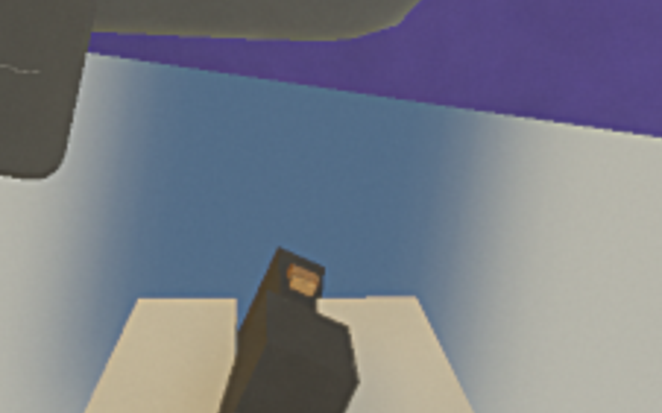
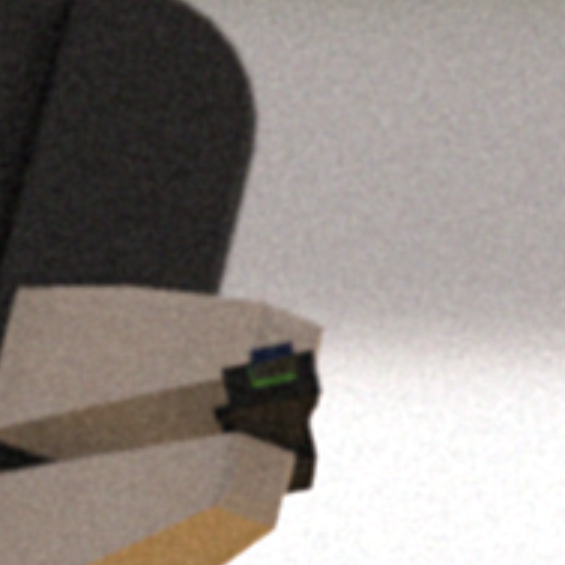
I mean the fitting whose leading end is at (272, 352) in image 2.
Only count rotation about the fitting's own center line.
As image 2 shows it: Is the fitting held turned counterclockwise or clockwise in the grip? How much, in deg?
counterclockwise, 25 deg

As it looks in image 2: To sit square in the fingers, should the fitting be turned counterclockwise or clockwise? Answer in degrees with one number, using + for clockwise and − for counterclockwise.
25

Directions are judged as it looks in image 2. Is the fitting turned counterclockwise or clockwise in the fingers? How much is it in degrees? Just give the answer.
counterclockwise, 25 deg

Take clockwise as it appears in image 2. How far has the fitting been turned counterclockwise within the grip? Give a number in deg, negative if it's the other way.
25

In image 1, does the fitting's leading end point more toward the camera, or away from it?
away
